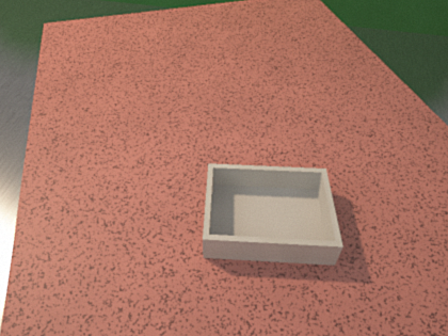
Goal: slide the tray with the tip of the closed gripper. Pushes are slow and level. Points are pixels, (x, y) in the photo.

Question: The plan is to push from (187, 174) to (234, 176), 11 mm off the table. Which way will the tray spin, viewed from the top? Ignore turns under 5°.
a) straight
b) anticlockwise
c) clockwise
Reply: c

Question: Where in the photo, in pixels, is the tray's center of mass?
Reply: (267, 213)

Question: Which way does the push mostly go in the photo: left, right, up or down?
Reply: right
